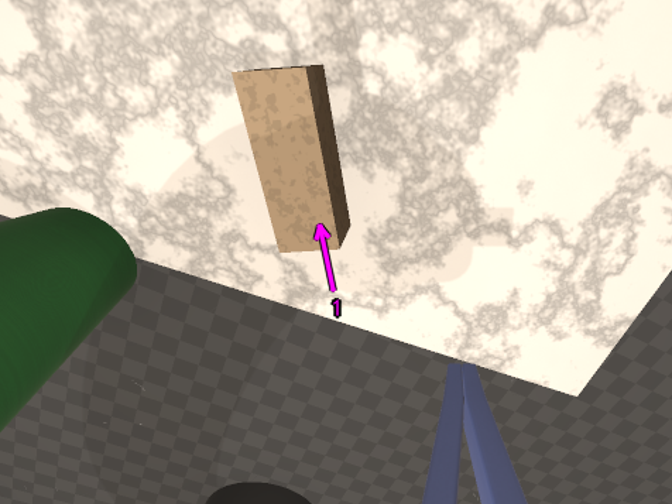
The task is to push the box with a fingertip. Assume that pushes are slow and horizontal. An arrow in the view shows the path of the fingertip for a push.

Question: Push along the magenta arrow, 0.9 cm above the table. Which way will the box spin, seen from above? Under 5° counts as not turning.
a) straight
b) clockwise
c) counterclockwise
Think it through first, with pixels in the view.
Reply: The push goes from (333, 289) to (319, 226).
In the view, it goes mostly up.
The center of mass is at (300, 161). Projected to the push's height, it's at (304, 158).
The push's line passes through the center of mass.
Pushing up, through the center of mass, slides it with almost no turn.
Answer: a
